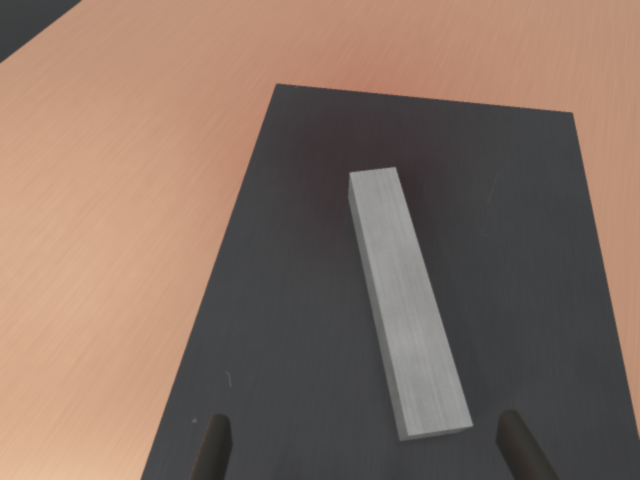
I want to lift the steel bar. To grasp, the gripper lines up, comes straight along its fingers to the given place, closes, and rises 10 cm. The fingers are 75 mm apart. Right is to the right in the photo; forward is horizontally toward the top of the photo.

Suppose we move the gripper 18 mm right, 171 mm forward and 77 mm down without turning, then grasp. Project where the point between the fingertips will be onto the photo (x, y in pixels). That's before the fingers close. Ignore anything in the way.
(368, 159)

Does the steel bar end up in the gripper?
No.

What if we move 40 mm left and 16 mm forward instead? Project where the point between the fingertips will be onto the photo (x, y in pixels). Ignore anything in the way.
(230, 373)

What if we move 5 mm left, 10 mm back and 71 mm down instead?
(341, 475)

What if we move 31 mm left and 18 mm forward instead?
(258, 364)

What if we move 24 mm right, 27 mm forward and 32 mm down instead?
(417, 362)

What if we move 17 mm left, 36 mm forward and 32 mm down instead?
(310, 339)

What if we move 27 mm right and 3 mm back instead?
(461, 443)

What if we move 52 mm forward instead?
(355, 266)

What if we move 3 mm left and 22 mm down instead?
(349, 438)
